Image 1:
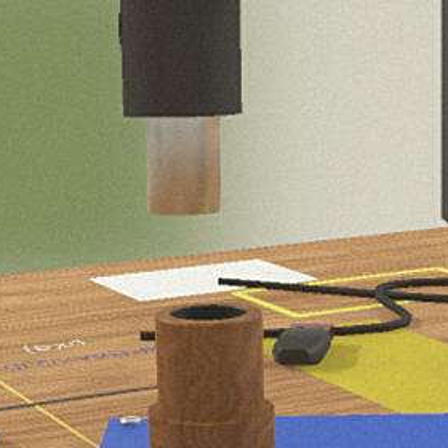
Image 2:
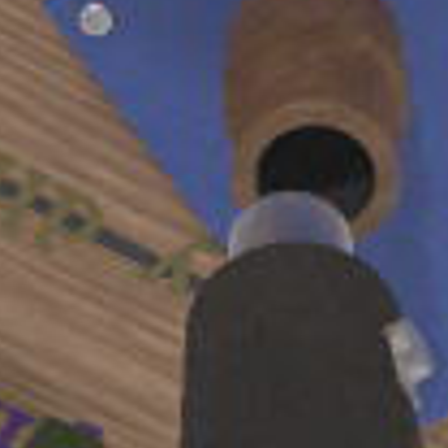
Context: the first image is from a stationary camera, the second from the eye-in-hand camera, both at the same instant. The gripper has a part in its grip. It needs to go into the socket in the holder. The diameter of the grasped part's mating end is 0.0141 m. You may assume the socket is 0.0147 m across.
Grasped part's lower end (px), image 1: (184, 211)
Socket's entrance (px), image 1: (208, 312)
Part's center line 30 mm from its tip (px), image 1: (181, 51)
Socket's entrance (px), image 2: (314, 179)
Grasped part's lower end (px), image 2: (290, 244)
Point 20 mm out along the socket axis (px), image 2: (314, 267)
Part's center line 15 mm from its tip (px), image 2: (293, 318)
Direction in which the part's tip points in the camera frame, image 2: [0.00, -0.42, 0.91]
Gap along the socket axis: 19.9 mm
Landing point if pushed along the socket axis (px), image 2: (292, 158)
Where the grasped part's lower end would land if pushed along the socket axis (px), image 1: (187, 313)

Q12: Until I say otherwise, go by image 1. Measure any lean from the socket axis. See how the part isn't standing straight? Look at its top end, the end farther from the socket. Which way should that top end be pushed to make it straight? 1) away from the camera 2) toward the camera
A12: 2

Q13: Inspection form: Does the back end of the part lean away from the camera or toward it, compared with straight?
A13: The back end leans 2° away from the camera.

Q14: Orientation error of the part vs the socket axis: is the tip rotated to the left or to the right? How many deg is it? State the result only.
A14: 0 degrees

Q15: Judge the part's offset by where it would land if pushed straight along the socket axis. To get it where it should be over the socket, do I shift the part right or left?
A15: right

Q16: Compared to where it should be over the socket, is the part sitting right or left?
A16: left
